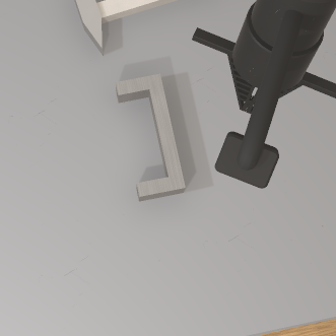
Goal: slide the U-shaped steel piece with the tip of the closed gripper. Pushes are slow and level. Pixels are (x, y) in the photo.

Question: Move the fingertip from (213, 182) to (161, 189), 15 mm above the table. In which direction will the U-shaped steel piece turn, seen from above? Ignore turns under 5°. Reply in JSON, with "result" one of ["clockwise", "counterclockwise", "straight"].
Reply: {"result": "clockwise"}
